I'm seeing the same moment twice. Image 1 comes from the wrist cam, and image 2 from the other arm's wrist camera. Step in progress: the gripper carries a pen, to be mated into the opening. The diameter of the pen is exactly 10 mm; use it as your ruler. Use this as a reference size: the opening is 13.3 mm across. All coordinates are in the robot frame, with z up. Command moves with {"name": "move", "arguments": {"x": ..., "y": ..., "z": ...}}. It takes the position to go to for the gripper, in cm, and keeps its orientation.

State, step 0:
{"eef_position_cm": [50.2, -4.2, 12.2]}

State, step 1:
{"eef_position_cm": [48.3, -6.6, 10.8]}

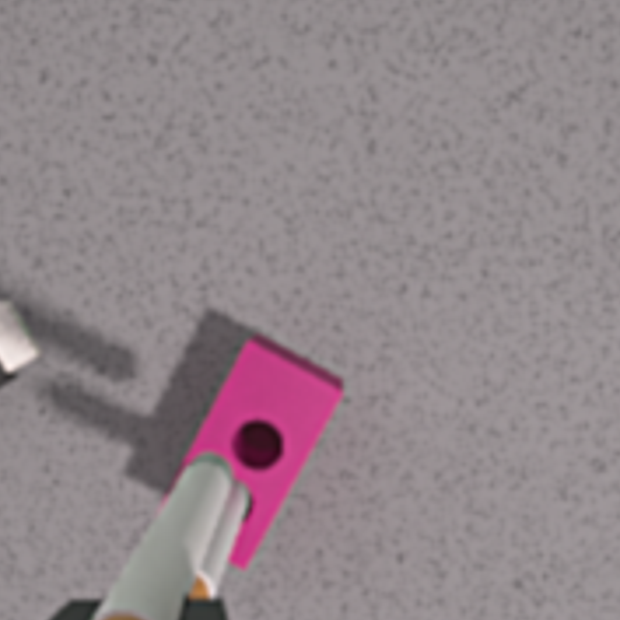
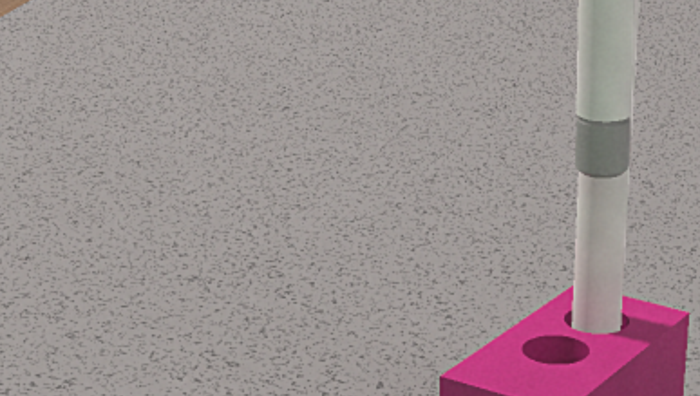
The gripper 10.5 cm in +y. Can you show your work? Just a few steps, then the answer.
Now at [48.3, -6.6, 10.8]
Move by [0.0, 10.5, 0.0]
x: 48.3 + 0.0 = 48.3
y: -6.6 + 10.5 = 3.9
z: 10.8 + 0.0 = 10.8
Final answer: {"name": "move", "arguments": {"x": 48.3, "y": 3.9, "z": 10.8}}

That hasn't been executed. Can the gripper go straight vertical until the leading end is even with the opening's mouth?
{"name": "move", "arguments": {"x": 48.3, "y": -6.6, "z": 7.1}}

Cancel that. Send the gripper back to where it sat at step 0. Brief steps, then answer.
Now at [48.3, -6.6, 10.8]
Move by [1.9, 2.4, 1.4]
x: 48.3 + 1.9 = 50.2
y: -6.6 + 2.4 = -4.2
z: 10.8 + 1.4 = 12.2
Final answer: {"name": "move", "arguments": {"x": 50.2, "y": -4.2, "z": 12.2}}
